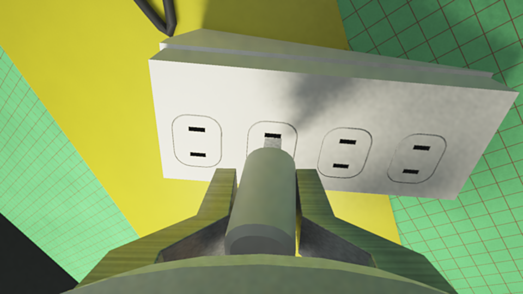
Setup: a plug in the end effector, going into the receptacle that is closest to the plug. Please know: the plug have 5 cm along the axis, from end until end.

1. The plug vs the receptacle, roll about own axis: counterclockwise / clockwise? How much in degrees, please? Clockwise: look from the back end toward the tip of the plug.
Counterclockwise, 5.1°
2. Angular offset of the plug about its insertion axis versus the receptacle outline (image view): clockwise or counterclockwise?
counterclockwise
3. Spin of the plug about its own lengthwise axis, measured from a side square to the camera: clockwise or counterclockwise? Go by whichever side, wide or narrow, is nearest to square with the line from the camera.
Counterclockwise
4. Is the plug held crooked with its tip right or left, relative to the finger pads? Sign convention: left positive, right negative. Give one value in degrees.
-4.5
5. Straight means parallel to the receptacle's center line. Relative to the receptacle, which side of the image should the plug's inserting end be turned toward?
Left
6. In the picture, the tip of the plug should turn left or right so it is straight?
left
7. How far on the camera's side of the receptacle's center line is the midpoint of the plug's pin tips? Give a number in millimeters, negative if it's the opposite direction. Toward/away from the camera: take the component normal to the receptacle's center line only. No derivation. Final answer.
5
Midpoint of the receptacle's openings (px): [271, 148]
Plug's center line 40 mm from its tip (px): [263, 235]
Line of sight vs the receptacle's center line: 32.4°
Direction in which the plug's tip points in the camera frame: [0.10, -0.52, 0.85]
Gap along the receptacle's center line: 12 mm
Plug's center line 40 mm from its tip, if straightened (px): [275, 236]
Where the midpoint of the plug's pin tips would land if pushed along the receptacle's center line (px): [272, 137]
